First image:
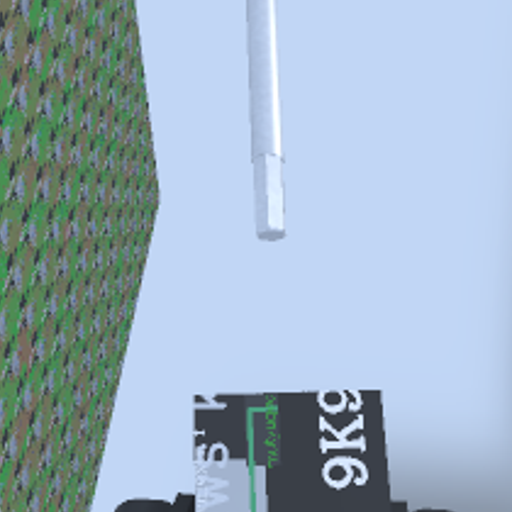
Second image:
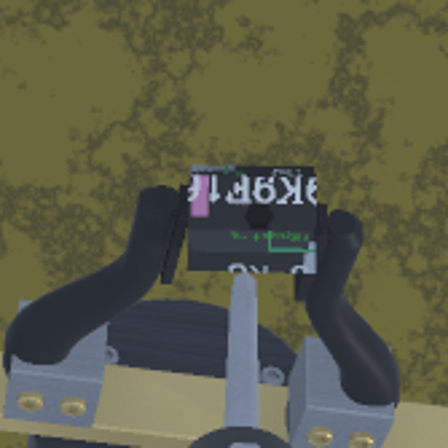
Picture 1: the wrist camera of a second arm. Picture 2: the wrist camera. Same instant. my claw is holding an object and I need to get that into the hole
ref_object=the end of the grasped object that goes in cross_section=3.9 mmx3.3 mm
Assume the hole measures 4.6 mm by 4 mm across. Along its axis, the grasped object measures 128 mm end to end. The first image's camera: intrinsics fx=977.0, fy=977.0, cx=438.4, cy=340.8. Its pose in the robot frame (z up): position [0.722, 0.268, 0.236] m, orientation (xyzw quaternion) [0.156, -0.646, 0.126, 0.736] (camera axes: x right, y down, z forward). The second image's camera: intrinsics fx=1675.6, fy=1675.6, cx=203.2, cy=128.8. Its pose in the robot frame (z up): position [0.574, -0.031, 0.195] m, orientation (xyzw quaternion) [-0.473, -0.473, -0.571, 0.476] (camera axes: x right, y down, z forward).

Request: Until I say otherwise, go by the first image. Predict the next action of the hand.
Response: Tilt the object's rear end 4° further from the camera, pivoting on its tip. Roll it 19° clockwise, as seen from its rear end. Move the object 1.4 mm to the right and 7.4 mm further from the camera. Then slide it straight in.
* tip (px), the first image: (271, 235)
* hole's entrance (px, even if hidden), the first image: (292, 418)
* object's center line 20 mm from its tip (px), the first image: (264, 90)
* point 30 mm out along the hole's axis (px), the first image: (280, 198)
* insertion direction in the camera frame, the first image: [0.11, 0.92, -0.38]
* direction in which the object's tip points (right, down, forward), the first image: [0.09, 0.95, -0.31]
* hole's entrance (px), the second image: (258, 216)
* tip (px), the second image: (244, 283)
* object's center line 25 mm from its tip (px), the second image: (243, 330)
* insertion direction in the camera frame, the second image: [0.03, -0.09, 1.00]
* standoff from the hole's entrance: 20.5 mm
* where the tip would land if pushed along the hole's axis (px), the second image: (244, 260)
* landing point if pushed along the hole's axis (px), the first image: (278, 397)
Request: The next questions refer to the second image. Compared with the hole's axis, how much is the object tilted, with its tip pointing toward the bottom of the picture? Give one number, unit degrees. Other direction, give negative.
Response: -4
